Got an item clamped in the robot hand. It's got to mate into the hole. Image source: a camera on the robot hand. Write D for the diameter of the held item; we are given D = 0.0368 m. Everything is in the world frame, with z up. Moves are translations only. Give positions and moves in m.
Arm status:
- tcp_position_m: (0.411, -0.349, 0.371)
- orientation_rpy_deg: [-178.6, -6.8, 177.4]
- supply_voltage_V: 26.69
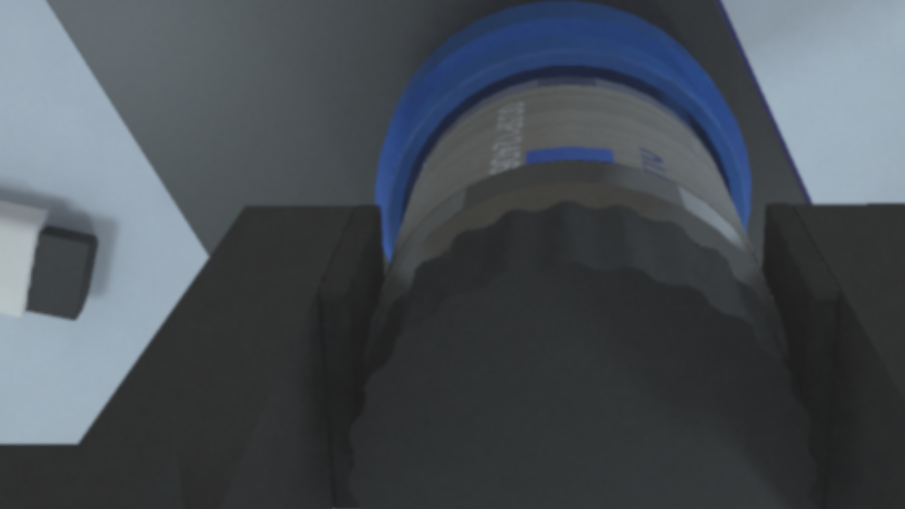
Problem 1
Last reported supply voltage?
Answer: 26.69 V

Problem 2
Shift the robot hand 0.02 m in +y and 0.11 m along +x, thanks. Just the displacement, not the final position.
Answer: (0.110, 0.020, 0.000)
